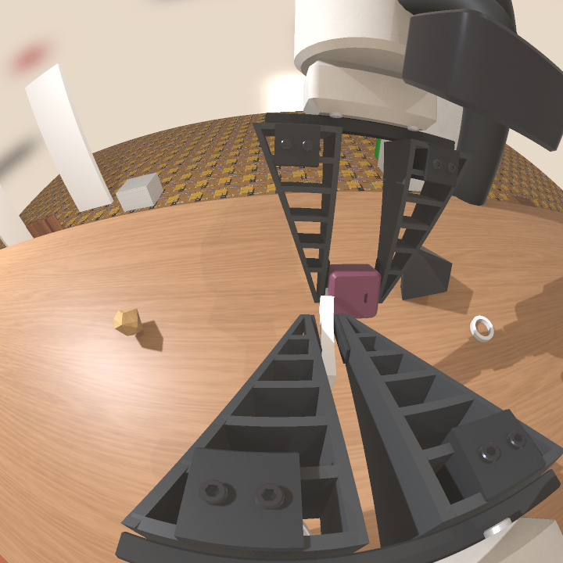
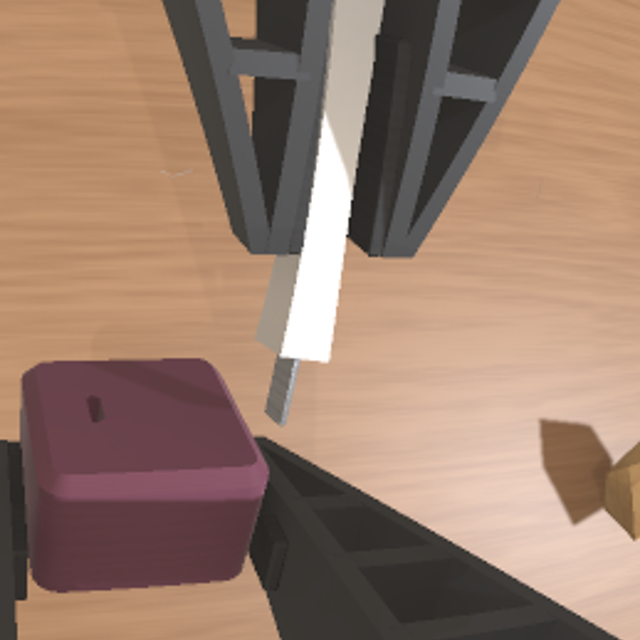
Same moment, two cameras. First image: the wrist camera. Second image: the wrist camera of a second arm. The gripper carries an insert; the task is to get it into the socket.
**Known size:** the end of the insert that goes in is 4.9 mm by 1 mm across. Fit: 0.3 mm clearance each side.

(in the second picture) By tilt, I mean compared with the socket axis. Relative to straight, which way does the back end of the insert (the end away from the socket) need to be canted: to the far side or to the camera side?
Camera side
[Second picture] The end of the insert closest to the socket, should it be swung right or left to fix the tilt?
It should be swung right.
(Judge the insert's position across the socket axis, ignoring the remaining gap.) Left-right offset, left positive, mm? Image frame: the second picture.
-20 mm
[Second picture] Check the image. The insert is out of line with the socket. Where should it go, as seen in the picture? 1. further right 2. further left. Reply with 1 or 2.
2
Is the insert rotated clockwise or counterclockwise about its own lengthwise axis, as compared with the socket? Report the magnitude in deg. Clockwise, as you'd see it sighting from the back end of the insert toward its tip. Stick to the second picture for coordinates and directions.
Clockwise, 1.3°
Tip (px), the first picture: (326, 291)
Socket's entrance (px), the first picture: (365, 298)
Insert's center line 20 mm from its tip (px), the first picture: (326, 321)
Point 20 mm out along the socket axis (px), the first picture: (379, 316)
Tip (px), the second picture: (275, 419)
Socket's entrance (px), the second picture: (95, 408)
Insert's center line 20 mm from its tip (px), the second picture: (311, 244)
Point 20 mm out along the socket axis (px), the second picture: (109, 245)
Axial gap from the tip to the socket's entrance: 1 mm
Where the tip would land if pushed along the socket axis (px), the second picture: (274, 425)
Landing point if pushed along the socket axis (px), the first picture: (326, 290)
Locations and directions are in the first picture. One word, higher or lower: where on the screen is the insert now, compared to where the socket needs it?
higher
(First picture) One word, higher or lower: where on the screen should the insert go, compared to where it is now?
lower
